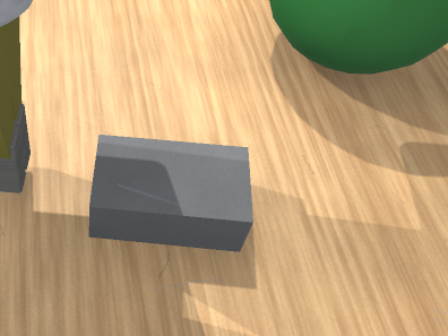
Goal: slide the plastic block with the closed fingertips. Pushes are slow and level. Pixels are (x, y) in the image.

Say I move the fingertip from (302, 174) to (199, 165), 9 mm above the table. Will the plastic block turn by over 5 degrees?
Yes.
